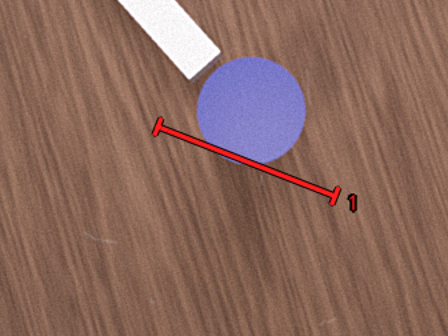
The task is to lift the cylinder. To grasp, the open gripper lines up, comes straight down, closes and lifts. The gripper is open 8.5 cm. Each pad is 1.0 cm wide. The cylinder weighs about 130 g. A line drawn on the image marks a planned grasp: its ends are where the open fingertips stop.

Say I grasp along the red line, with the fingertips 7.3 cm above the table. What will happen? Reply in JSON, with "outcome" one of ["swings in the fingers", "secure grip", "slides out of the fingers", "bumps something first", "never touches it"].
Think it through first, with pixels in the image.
Open fingertips: (157, 126) and (335, 196)
Way in: clear.
The fingers overlap it by 2.3 cm from their tips.
They meet a corner or a slope.
That's too steep for friction to hold.
Answer: {"outcome": "slides out of the fingers"}
